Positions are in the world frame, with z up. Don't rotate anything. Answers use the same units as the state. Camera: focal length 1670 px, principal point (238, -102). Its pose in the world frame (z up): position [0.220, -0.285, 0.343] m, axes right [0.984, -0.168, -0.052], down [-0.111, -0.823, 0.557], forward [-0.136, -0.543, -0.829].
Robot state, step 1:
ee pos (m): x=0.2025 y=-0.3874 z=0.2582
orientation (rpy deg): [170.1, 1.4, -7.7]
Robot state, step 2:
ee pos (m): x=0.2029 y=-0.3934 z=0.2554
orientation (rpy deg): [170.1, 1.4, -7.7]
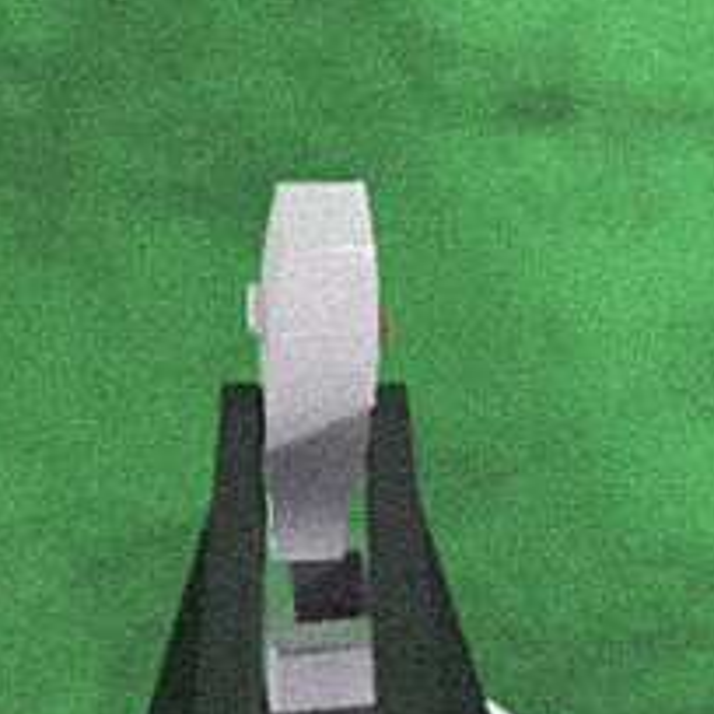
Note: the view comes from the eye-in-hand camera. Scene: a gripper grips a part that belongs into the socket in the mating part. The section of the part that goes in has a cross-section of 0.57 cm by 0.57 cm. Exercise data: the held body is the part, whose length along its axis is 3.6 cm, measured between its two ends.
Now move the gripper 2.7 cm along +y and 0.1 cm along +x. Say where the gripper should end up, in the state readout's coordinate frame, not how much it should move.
x=0.2039 y=-0.3664 z=0.2554
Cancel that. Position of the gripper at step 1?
x=0.2025 y=-0.3874 z=0.2582
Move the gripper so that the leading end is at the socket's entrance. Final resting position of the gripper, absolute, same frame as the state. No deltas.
x=0.2037 y=-0.4021 z=0.2547
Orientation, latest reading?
[170.1, 1.4, -7.7]
